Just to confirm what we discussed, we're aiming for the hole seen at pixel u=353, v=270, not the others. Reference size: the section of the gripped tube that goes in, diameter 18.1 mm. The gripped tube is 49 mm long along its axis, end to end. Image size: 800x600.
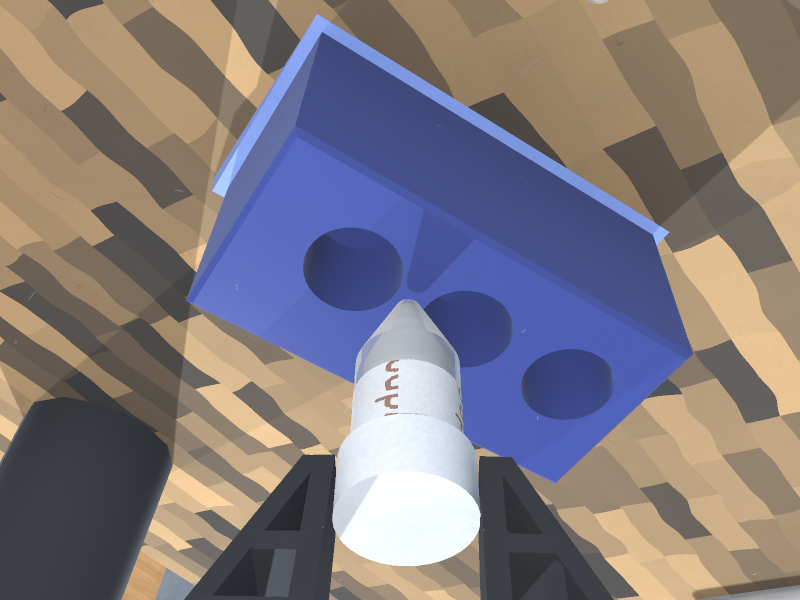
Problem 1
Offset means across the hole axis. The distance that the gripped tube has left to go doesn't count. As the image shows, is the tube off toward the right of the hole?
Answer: Yes
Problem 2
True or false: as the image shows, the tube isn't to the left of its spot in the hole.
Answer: True
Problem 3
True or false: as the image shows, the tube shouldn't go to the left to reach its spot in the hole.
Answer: False
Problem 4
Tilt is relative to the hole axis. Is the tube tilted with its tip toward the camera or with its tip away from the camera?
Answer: It's tilted 2.7° with its tip toward the camera.
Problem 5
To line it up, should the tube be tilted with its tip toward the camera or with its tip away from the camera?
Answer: Tilt it 2.7° with its tip away from the camera.
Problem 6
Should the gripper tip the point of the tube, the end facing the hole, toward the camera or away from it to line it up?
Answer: Away from it
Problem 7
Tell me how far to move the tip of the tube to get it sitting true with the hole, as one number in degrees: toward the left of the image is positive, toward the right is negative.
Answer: -1.7°
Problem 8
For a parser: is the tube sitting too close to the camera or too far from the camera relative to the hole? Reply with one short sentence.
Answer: It is too far from the camera.
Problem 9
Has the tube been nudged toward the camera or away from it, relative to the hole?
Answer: Away from it
